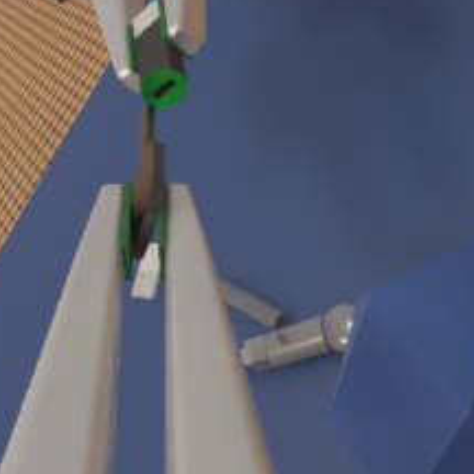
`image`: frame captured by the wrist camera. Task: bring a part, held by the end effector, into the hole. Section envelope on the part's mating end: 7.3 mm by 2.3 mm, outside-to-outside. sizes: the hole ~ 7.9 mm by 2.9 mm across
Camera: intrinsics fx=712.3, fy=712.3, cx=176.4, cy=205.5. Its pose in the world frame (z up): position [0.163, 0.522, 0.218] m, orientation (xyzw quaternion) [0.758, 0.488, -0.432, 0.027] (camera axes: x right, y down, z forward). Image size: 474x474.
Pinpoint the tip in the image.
(148,109)

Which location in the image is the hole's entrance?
(163,88)

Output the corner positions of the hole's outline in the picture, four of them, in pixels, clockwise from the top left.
(150,94), (170,77), (177,83), (157,99)

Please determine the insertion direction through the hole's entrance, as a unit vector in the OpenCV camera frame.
[-0.10, -0.73, 0.67]

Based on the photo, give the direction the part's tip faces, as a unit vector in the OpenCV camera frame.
[-0.02, -0.67, 0.74]

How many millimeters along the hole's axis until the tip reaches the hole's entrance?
2.2 mm

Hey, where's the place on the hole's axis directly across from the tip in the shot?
(164,93)

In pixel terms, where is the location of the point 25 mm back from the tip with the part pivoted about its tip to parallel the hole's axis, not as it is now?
(155,171)

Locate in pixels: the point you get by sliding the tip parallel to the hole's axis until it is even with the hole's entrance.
(147,104)

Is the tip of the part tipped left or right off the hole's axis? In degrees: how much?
4 degrees right

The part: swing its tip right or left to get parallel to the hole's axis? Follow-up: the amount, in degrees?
4 degrees left

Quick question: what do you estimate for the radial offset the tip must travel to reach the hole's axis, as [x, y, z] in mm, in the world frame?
[0.0, 6.9, 0.4]

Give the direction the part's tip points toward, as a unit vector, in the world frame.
[-0.98, 0.00, -0.20]

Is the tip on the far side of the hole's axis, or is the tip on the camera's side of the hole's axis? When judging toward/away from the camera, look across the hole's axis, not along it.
far side

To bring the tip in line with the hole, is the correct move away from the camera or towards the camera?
towards

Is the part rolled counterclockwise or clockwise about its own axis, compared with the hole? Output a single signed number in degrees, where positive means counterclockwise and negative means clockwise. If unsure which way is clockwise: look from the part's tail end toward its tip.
30

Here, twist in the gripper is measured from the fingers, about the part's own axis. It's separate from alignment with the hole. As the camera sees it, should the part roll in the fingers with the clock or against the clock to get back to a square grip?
against the clock

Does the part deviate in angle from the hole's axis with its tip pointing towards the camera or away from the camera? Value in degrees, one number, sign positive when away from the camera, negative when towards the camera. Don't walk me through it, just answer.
6
